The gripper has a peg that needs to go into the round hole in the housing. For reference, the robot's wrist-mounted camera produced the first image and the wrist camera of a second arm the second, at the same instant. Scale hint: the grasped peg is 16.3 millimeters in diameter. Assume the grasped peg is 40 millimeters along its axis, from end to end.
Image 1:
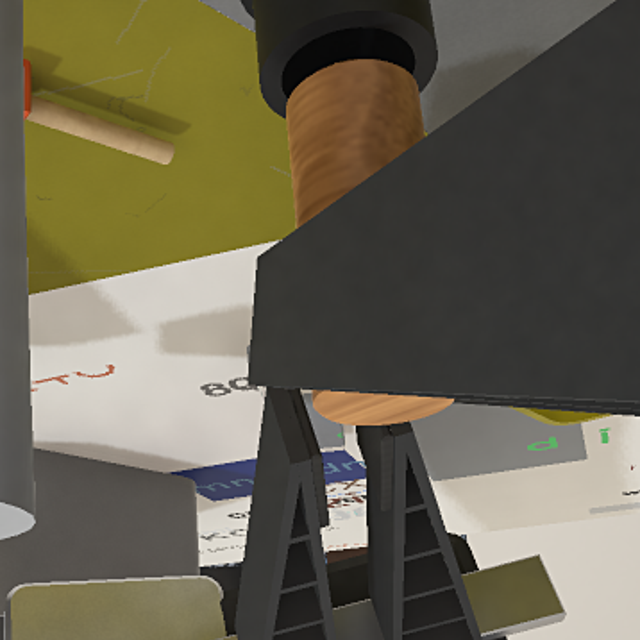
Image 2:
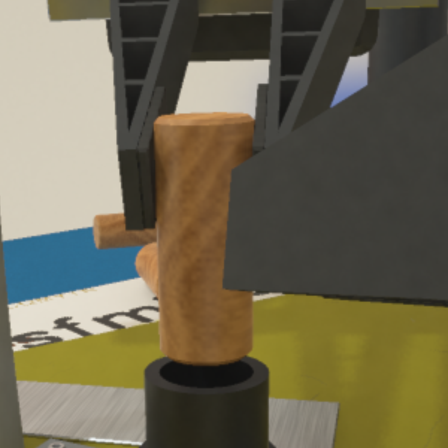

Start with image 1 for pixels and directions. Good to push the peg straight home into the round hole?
Yes. It's lined up and straight, so slide it straight in.

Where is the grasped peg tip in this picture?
[350, 98]

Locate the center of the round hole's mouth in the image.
[347, 74]

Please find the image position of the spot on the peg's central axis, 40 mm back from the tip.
[386, 401]

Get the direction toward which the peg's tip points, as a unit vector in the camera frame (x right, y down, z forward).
[-0.04, -0.95, 0.31]

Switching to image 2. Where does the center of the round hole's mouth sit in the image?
[206, 371]

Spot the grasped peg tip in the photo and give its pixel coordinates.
[206, 351]

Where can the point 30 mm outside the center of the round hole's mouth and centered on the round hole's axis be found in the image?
[204, 202]

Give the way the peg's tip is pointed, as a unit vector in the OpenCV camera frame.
[0.03, 0.95, 0.30]

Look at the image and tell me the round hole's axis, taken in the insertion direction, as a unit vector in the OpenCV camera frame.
[0.03, 0.95, 0.30]

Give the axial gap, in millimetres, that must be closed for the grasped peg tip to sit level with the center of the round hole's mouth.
3.7 mm

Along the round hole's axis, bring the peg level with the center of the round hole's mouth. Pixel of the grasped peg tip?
[206, 370]

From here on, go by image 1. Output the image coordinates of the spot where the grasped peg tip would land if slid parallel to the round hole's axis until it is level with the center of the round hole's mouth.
[347, 74]
